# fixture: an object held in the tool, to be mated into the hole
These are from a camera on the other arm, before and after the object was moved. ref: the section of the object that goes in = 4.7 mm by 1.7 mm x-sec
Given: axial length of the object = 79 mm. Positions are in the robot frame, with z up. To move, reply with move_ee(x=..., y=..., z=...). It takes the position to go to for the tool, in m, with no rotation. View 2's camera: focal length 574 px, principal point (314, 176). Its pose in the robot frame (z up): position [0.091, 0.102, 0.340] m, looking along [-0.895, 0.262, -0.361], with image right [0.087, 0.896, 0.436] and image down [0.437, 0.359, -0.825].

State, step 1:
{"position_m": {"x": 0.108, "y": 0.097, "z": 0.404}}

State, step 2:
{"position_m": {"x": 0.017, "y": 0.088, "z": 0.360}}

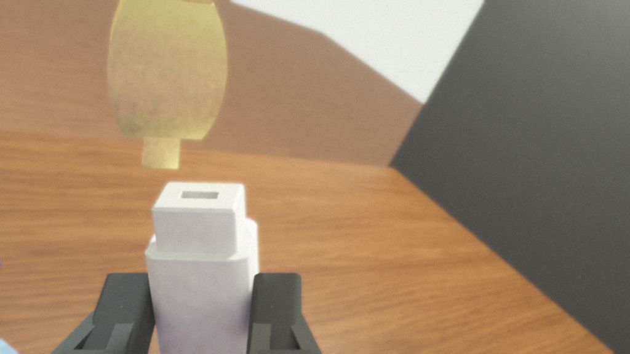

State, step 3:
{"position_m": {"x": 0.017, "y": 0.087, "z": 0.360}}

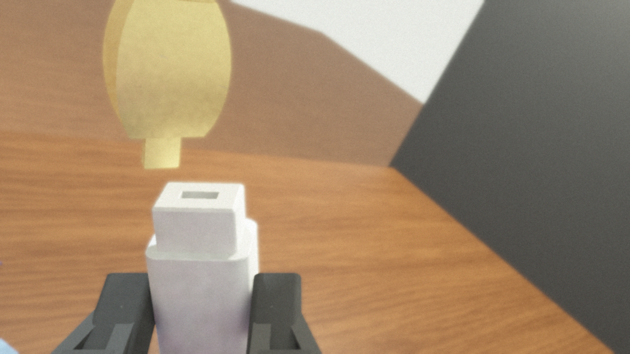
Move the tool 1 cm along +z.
move_ee(x=0.017, y=0.087, z=0.370)
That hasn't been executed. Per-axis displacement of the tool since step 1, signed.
{"x": -0.091, "y": -0.010, "z": -0.044}
